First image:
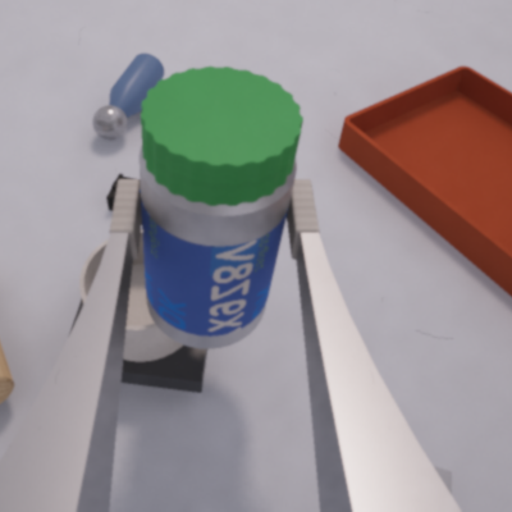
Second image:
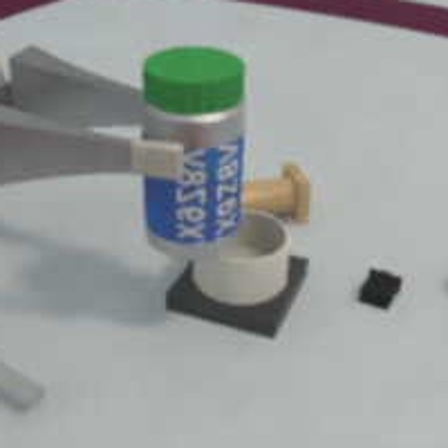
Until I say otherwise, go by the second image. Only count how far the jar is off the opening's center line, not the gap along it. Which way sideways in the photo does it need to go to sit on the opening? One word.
right
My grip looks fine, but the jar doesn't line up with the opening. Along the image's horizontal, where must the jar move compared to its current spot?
To the right of it.
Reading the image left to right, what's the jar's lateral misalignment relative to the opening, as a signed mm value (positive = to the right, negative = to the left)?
-21.2 mm
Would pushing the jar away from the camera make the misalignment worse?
No
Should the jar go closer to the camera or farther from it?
Farther
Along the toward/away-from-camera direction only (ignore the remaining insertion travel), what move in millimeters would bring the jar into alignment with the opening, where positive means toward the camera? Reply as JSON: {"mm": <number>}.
{"mm": -18.9}
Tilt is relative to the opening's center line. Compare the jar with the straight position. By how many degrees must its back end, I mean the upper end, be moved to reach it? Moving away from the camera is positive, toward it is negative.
+3°
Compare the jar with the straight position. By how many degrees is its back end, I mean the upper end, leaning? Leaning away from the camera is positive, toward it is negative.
-3°
